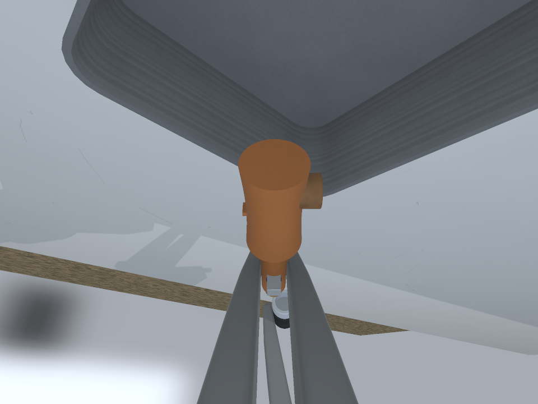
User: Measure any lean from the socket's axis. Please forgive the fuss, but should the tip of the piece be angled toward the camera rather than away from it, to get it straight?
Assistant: No

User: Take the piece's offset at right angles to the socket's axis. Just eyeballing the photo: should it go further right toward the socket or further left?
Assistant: It should go further right.

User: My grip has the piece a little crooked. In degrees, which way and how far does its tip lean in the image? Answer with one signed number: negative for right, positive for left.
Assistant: 1.6°

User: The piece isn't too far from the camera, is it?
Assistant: Yes, it is.

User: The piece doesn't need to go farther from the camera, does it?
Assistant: No, it doesn't.
